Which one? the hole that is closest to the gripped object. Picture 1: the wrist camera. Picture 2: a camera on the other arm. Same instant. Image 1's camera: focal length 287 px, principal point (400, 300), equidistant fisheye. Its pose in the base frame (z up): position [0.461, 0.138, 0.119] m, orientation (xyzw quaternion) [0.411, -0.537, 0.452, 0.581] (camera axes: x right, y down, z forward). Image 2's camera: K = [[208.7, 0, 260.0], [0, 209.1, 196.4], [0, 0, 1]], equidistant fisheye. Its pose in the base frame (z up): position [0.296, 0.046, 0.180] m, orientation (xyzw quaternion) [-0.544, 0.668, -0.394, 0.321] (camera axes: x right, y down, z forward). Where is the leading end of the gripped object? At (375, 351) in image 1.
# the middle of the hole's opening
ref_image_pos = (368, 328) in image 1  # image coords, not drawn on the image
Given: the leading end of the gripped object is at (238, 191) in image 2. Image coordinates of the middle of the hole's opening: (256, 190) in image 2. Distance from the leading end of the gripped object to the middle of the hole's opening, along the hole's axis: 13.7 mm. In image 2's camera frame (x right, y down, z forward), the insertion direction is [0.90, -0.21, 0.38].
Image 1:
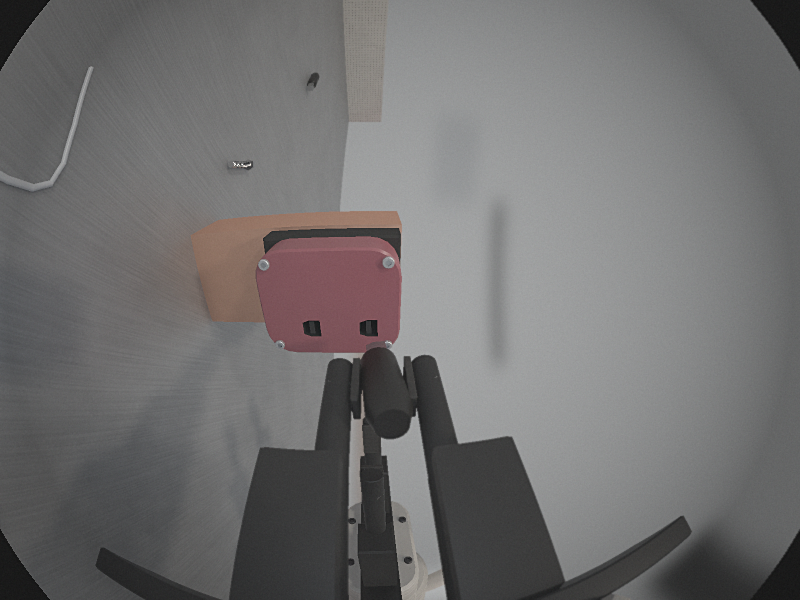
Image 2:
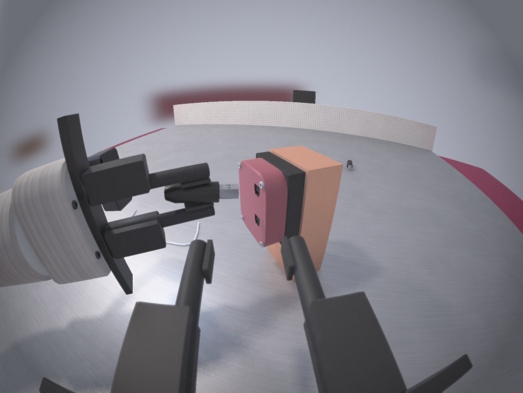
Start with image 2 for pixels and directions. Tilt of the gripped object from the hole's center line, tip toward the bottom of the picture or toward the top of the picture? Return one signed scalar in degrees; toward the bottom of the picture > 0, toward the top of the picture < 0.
11
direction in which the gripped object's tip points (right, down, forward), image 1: [-0.16, -0.23, 0.96]
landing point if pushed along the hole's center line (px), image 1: (375, 330)
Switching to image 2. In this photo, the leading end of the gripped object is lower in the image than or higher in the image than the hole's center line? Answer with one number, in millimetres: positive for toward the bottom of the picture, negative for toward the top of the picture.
-1.9
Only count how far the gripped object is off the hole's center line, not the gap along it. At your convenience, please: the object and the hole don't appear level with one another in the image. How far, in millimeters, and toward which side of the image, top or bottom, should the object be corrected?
Toward the bottom, 1.9 mm
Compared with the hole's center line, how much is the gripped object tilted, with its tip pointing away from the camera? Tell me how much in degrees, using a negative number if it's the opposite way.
-12
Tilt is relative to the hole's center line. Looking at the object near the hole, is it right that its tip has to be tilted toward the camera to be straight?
No
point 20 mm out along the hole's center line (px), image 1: (368, 359)
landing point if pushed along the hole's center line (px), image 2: (257, 187)
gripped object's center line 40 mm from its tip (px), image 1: (388, 409)
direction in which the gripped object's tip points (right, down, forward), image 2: [0.98, -0.02, 0.19]
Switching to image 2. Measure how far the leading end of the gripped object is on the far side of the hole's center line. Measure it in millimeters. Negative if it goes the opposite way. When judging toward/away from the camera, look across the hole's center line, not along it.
-2.5
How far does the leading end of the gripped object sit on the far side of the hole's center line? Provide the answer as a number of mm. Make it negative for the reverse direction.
-2.5
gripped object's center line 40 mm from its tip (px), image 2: (175, 192)
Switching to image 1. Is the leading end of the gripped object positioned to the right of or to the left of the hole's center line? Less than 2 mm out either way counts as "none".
right
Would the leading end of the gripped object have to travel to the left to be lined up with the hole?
yes
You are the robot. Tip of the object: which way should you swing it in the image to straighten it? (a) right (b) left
a
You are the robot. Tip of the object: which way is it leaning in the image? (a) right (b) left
b
